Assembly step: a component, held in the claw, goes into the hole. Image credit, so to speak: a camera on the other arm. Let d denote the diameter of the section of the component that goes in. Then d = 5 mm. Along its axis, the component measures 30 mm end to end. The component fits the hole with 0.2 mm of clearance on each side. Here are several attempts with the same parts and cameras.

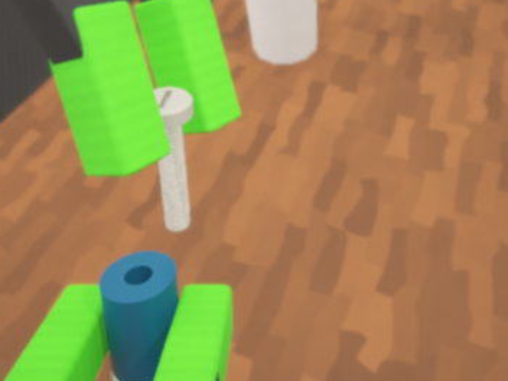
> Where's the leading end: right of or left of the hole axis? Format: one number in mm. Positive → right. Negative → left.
8.6
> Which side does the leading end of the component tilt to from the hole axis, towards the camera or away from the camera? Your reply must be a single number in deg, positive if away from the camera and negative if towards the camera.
10
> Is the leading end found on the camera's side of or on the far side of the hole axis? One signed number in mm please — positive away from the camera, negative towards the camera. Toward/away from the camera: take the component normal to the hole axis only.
7.0
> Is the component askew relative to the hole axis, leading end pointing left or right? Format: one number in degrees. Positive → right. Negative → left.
1
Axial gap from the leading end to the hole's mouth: 5.3 mm

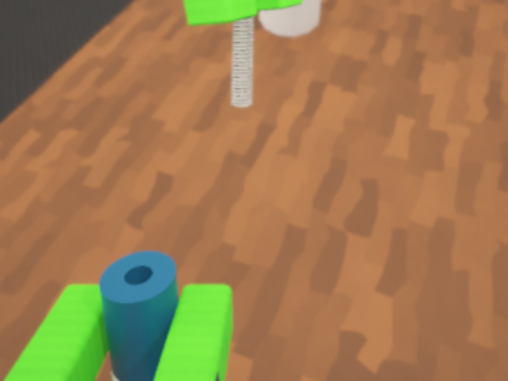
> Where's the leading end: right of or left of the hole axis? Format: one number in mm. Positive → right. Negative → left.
24.0
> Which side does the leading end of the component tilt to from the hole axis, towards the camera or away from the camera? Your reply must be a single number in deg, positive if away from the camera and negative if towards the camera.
-4
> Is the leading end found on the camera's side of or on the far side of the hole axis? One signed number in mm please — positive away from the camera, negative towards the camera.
24.5
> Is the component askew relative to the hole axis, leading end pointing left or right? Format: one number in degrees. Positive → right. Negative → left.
-4
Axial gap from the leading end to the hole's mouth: 24.5 mm

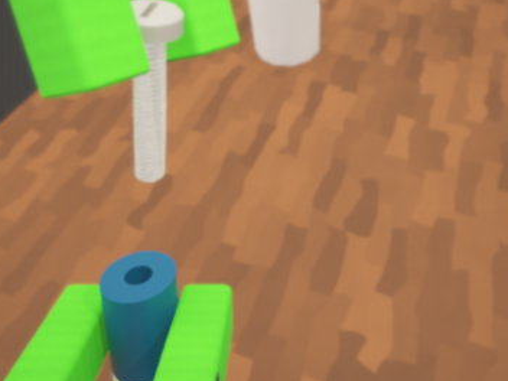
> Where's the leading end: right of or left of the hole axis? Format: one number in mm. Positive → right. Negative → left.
3.9
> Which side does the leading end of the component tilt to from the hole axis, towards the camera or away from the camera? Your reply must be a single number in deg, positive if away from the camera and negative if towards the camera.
13
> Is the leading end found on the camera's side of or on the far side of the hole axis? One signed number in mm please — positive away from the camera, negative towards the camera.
-4.4
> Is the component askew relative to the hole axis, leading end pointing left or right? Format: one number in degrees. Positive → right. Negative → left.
-4
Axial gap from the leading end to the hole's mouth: 23.9 mm
